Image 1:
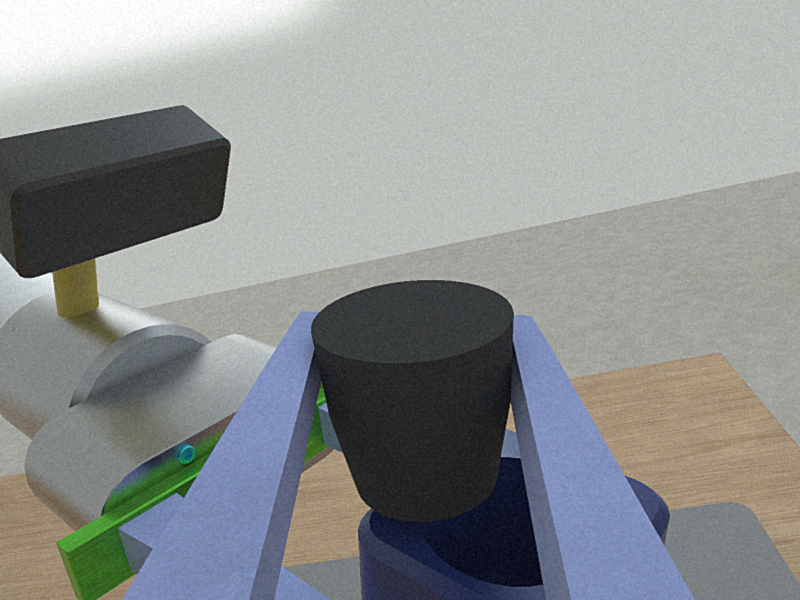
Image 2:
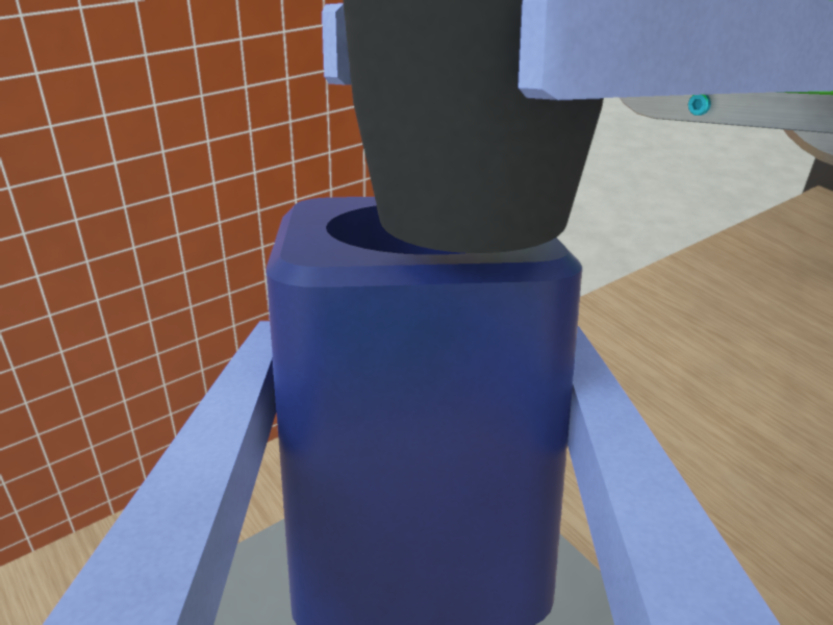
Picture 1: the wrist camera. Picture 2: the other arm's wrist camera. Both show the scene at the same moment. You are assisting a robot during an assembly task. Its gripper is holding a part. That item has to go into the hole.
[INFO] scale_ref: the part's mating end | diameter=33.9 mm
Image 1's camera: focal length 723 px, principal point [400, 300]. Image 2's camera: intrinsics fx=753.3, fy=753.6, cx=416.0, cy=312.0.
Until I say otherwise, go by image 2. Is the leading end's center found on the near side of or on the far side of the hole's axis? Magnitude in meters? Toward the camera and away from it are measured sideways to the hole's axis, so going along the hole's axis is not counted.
0.0151 m to the near side
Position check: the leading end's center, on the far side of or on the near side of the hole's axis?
near side
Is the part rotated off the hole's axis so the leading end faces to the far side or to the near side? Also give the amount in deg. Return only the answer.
6 degrees to the far side
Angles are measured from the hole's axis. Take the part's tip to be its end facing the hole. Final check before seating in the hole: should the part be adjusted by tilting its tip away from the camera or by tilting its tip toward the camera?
It should be adjusted by tilting its tip 6° toward the camera.
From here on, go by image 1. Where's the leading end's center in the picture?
[426, 475]
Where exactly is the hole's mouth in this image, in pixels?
[508, 514]
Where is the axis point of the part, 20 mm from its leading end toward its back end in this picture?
[417, 385]
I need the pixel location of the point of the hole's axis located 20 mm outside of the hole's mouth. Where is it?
[514, 429]
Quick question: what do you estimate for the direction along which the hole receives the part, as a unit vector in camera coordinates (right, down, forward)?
[0.02, 0.90, 0.44]
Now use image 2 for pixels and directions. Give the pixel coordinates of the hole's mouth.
[428, 225]
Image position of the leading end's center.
[472, 217]
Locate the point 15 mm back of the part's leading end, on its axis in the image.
[476, 114]
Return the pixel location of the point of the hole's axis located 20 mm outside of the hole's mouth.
[429, 103]
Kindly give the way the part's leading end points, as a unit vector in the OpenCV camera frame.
[0.00, 0.89, 0.46]
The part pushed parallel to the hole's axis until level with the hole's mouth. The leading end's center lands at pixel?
[471, 251]
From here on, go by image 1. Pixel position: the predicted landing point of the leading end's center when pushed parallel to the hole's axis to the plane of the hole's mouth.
[426, 495]
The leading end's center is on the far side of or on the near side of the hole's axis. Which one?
far side
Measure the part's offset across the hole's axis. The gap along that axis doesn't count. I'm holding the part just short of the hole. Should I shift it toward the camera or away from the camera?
I should shift it toward the camera.
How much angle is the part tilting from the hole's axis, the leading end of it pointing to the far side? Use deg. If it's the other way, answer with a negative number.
-4
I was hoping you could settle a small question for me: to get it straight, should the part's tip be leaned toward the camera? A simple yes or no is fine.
No
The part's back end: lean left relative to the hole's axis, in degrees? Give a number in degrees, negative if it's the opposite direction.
+5
